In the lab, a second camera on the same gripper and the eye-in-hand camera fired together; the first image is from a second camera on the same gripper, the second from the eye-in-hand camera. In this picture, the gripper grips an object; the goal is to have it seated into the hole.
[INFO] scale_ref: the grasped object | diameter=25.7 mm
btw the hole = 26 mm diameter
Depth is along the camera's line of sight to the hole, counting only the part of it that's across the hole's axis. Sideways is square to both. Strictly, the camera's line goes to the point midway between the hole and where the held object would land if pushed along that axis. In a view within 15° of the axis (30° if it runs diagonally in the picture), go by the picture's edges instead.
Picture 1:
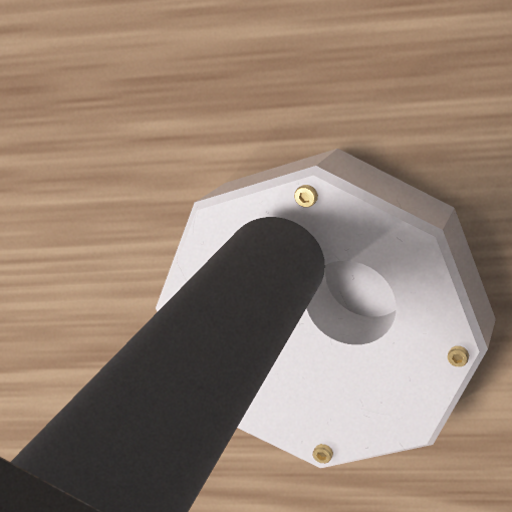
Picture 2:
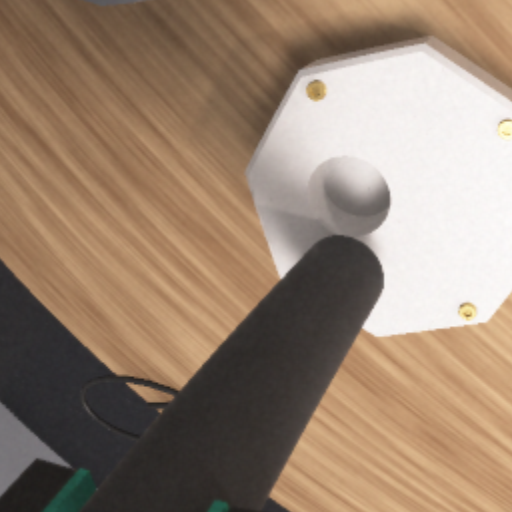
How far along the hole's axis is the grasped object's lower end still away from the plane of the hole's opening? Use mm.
7 mm
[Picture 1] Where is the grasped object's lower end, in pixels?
(276, 262)
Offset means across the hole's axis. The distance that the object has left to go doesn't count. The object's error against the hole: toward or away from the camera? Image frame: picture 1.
Toward
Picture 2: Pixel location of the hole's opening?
(348, 197)
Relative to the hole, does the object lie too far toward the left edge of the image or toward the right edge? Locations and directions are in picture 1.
It lies too far toward the left edge.
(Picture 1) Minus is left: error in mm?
-22 mm
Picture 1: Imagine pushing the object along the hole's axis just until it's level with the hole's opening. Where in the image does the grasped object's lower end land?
(287, 251)
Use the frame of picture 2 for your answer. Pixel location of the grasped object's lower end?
(343, 275)
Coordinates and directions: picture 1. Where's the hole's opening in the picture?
(350, 303)
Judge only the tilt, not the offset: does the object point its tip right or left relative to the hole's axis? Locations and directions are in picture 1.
Left
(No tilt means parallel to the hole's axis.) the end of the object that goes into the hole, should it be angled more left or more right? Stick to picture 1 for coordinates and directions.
right
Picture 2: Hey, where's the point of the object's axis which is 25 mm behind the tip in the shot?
(315, 312)
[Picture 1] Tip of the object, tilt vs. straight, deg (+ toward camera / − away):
-3.8°
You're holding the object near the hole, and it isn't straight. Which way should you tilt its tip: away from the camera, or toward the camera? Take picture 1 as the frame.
toward
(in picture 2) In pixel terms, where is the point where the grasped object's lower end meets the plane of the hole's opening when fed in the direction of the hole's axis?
(349, 264)
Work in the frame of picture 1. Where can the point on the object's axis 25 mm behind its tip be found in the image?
(241, 308)
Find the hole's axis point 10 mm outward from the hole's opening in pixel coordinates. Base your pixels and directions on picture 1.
(337, 321)
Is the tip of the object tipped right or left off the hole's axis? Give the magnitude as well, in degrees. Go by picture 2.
5.5 degrees right
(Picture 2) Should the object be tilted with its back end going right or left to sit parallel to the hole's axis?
Right
